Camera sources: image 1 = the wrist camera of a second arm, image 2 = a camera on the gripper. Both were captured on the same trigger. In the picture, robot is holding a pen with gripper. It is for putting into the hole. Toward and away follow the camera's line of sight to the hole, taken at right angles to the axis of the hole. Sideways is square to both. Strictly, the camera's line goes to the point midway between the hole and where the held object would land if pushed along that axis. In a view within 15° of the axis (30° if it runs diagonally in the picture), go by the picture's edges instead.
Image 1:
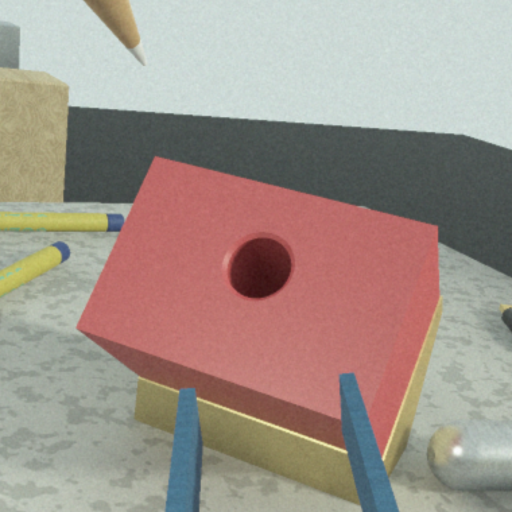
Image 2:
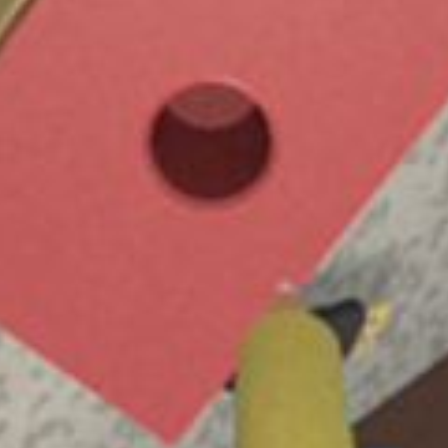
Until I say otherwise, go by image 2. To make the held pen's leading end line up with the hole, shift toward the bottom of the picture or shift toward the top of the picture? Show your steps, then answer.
Leading end at (284, 286), hole at (210, 143)
Gap along the axis ≈ 69.4 mm
Pushed straight in, it lands at (266, 131)
Its miss has a component of 12.1 px toward the top of the picture
Scale that way ≈ 7.41 px/mm
Offset = 12.1 / 7.41 = 1.6 mm
Answer: down
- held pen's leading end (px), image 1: (144, 63)
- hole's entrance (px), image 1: (258, 266)
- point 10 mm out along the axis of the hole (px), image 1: (248, 248)
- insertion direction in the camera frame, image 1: [0.24, 0.32, 0.92]
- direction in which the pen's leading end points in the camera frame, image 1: [0.23, 0.30, 0.92]
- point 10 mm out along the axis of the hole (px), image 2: (211, 162)
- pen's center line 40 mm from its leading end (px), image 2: (293, 426)
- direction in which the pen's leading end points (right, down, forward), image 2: [0.00, -0.32, 0.95]
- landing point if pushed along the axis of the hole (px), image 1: (244, 242)
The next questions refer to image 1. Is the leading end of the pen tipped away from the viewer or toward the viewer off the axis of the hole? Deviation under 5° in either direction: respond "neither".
neither
